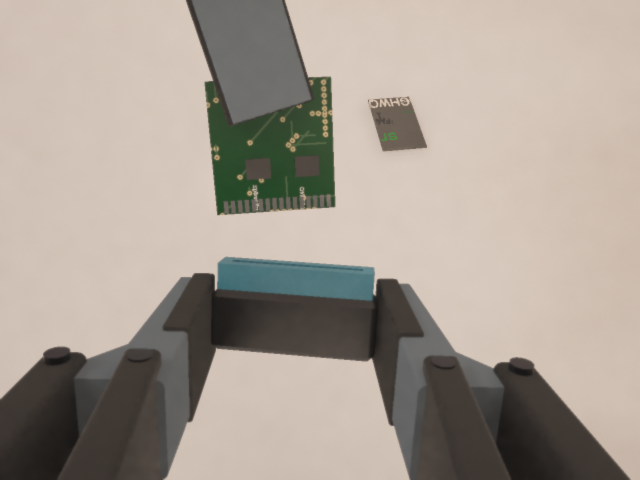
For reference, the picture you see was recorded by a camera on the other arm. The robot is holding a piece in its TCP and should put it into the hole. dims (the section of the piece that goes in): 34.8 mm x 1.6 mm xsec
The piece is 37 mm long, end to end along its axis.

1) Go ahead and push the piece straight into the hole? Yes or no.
No. Tilt the piece's back end 6° to the right and 5° away from the viewer, pivoting on its leading end. Roll it 13° clockwise, as seen from its back end. Move the piece 6.3 mm to the right and 17.2 mm toward the viewer. Then slide it straight in.
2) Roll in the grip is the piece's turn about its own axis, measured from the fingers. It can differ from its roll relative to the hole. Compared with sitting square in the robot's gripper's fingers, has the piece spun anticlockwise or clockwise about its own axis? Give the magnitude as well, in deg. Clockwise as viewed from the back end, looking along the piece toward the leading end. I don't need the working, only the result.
0°
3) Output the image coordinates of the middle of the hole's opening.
(297, 265)
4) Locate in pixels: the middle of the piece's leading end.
(277, 210)
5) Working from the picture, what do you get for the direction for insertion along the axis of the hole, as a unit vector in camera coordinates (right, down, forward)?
[-0.05, 0.98, 0.18]
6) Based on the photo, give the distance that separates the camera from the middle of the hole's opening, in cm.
14.2 cm
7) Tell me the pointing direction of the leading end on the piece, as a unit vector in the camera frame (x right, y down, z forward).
[0.04, 0.96, 0.27]
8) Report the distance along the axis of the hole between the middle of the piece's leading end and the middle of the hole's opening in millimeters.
12.1 mm
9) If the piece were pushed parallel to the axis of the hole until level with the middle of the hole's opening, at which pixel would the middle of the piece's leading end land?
(275, 250)
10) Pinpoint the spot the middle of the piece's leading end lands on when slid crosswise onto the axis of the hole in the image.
(299, 220)
